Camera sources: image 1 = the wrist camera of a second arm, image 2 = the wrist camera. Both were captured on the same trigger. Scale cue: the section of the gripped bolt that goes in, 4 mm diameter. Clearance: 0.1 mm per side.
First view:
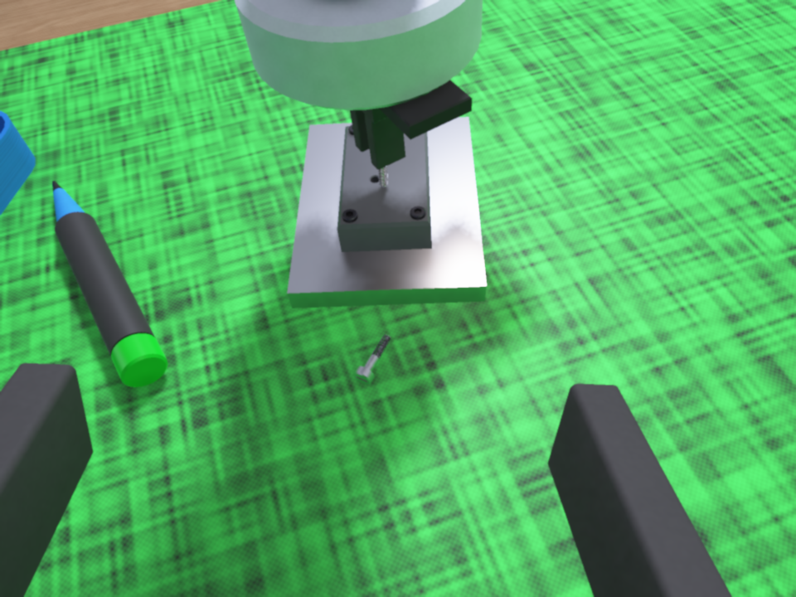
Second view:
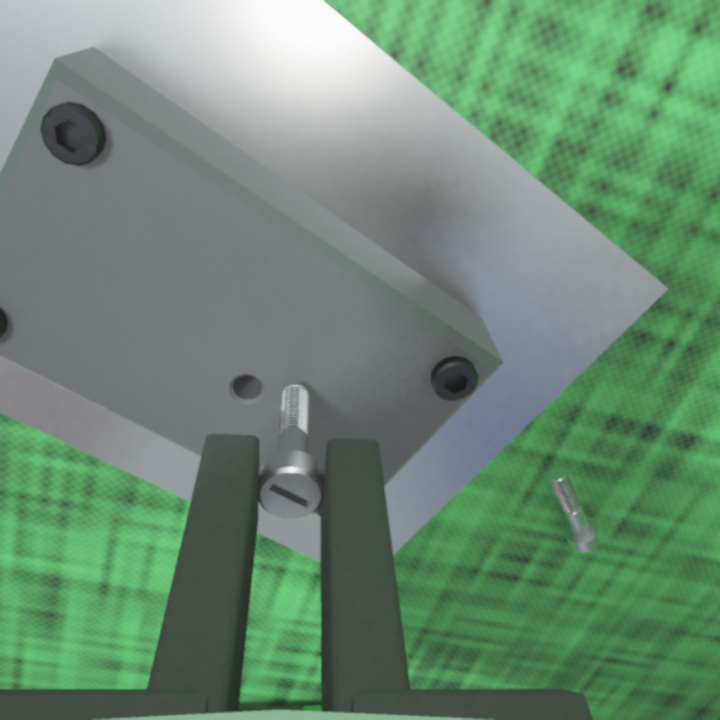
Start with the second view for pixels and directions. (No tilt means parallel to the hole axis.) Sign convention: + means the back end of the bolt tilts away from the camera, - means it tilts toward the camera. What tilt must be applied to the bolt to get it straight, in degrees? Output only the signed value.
+2

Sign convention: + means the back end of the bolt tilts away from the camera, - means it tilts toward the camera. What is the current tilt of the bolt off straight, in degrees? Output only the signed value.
-2
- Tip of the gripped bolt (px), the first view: (383, 184)
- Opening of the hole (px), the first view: (374, 179)
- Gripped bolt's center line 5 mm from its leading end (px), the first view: (383, 175)
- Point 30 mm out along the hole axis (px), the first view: (368, 124)
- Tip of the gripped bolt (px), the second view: (295, 395)
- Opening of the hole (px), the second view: (247, 389)
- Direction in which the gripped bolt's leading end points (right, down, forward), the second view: [-0.06, -0.47, 0.88]
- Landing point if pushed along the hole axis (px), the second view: (295, 388)
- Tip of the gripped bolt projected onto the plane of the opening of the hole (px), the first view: (383, 187)
